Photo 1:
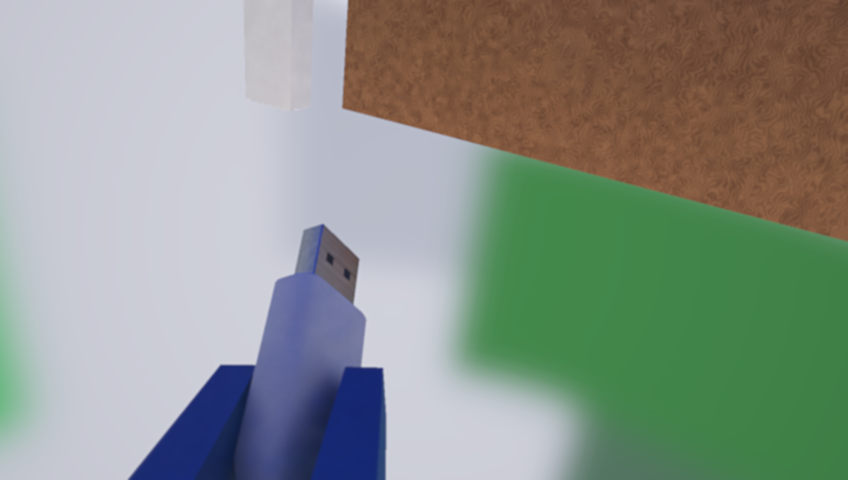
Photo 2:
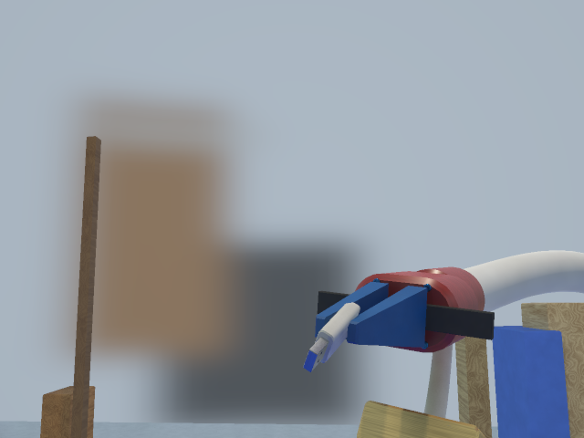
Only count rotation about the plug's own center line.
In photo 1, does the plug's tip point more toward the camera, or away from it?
Away

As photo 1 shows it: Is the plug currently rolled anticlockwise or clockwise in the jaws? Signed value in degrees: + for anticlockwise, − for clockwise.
26.2
